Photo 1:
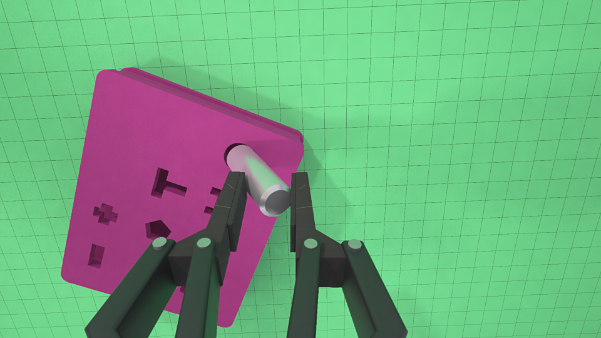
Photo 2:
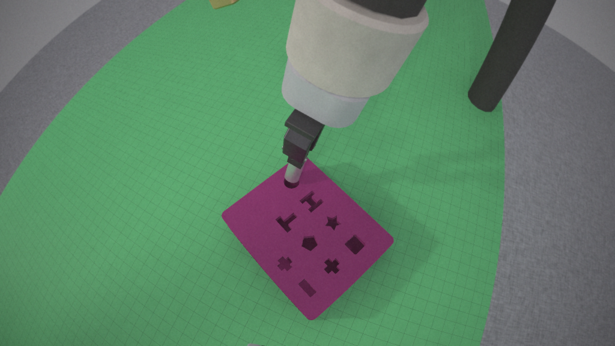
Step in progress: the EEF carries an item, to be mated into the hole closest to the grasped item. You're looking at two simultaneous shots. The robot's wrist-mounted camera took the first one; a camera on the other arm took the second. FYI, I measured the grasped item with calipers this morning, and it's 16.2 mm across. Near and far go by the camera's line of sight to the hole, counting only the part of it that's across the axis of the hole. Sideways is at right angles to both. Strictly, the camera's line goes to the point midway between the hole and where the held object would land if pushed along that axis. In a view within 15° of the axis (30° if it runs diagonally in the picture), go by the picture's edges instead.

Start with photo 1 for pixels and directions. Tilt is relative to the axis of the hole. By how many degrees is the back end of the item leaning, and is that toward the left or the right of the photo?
26°, toward the right.
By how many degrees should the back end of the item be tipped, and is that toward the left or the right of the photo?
26°, toward the left.
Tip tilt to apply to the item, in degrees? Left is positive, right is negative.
-26°
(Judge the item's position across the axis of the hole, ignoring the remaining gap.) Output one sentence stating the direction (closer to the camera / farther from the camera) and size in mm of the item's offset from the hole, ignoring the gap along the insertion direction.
The item is 1.4 mm closer to the camera.
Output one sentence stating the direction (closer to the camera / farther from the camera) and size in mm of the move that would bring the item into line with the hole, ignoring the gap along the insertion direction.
Move it 1.4 mm farther from the camera.
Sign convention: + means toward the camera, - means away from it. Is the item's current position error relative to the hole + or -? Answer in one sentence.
The error is +.
